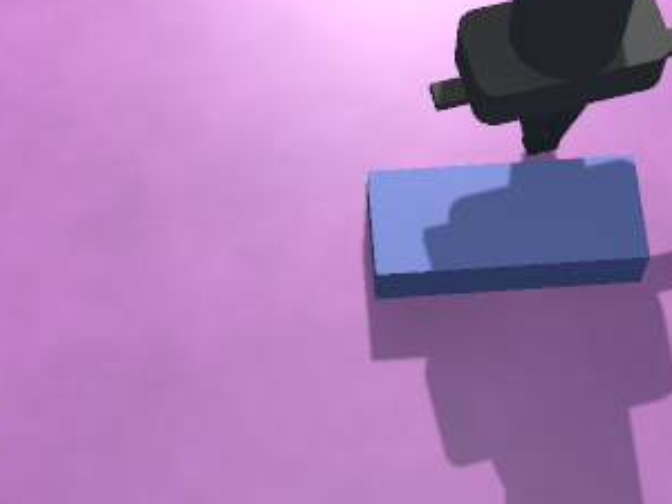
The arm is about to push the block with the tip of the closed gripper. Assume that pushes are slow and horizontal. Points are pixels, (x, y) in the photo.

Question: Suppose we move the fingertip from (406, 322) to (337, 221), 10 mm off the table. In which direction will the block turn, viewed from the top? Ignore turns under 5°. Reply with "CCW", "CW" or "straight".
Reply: CW
